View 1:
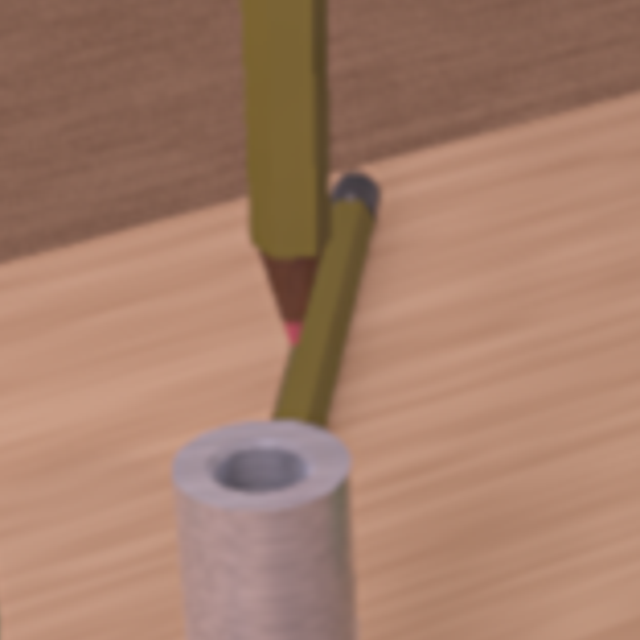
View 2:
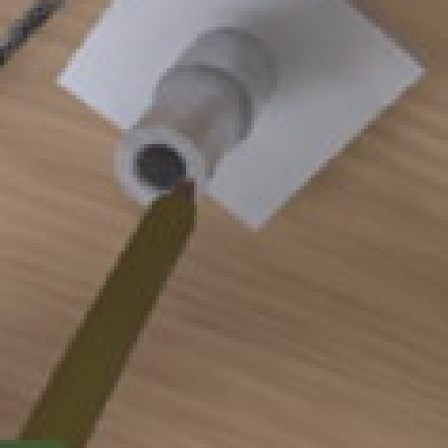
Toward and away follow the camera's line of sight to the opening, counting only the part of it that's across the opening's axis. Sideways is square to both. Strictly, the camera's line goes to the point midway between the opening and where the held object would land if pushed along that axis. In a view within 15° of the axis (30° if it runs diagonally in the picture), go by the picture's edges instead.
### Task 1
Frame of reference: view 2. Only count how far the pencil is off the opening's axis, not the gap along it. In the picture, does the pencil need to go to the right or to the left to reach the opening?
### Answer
It needs to go to the left.
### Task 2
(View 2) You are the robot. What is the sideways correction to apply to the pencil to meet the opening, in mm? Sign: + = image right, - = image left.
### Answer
-6.6 mm
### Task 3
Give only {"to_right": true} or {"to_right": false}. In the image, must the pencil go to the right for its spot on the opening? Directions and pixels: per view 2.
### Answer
{"to_right": false}
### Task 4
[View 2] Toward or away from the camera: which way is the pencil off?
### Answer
Toward the camera
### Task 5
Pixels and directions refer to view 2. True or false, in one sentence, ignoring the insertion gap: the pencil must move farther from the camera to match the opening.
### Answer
True, it must move farther from the camera.
